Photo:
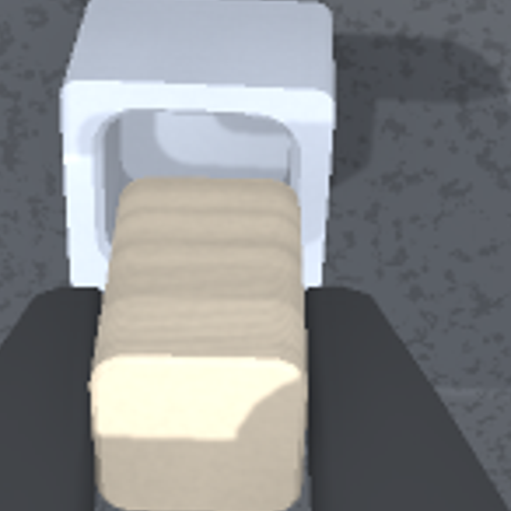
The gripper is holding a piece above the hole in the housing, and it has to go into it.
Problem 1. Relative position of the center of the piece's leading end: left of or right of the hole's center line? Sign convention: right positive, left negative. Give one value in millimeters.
2
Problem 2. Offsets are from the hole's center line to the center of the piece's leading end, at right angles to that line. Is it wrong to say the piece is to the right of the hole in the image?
No
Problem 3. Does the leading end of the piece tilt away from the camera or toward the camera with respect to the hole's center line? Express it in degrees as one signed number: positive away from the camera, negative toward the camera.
3
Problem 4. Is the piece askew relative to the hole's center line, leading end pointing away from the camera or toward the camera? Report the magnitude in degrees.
Away, 3 deg
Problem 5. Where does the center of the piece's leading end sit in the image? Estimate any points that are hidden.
[209, 250]
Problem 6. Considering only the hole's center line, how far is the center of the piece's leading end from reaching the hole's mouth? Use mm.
8 mm
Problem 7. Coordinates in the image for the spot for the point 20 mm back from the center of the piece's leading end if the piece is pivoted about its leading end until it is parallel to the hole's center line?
[192, 415]
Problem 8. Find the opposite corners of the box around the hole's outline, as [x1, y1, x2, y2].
[100, 114, 293, 276]
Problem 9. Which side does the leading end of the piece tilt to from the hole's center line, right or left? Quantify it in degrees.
Left, 1 deg
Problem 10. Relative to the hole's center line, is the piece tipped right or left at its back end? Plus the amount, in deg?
Right, 1 deg
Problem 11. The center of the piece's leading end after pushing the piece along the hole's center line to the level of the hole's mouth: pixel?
[215, 196]
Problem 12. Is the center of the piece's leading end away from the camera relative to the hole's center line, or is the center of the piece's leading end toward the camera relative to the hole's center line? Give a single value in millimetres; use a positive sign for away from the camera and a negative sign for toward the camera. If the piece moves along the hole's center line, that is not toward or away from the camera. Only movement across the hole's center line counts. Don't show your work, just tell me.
-1
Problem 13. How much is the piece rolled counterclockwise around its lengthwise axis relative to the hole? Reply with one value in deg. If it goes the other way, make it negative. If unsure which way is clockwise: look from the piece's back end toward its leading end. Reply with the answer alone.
1
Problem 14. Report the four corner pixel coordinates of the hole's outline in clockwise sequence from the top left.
[100, 114], [293, 123], [284, 276], [105, 267]
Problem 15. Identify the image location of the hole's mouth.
[195, 198]
